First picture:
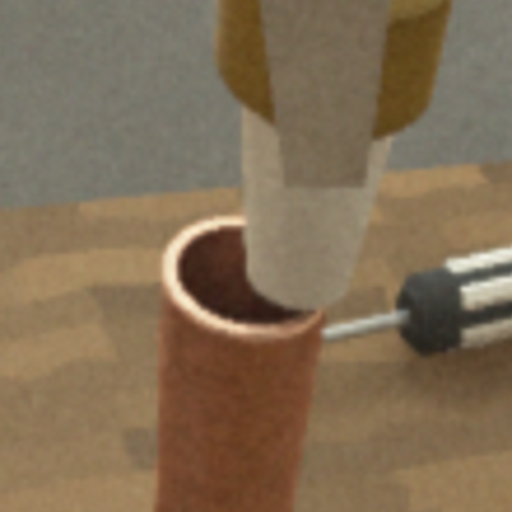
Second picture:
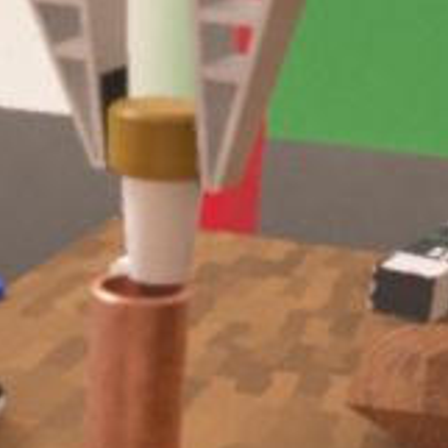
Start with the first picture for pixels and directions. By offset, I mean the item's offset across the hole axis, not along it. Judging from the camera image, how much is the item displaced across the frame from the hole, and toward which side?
5 mm toward the right
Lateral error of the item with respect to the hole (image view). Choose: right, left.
Right
